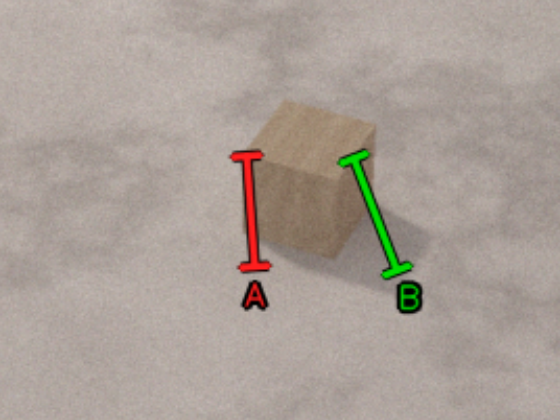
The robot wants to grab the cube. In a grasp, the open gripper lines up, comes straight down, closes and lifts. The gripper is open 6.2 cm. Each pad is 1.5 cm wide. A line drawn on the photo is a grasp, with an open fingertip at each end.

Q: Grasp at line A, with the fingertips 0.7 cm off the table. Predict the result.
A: It slips out as the fingers close.
